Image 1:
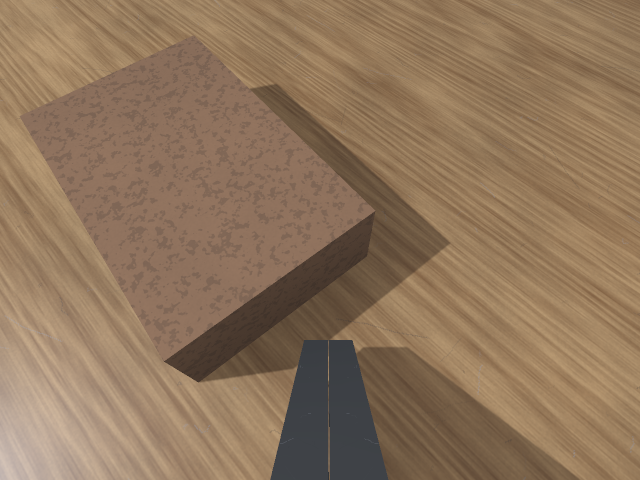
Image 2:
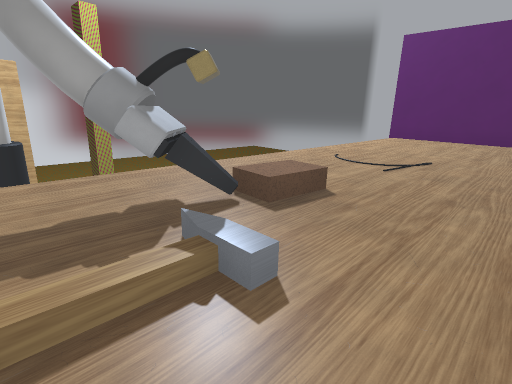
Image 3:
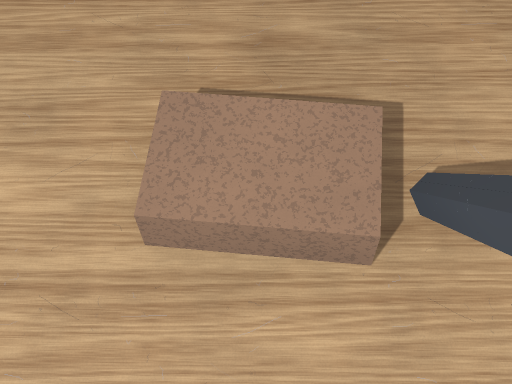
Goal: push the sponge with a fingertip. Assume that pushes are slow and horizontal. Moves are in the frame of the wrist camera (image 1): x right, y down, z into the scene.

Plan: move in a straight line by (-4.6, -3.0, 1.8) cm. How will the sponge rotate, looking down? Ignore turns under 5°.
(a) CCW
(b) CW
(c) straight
b

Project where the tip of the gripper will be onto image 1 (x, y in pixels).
(191, 252)

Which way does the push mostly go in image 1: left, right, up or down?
left

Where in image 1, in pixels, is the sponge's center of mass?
(195, 187)
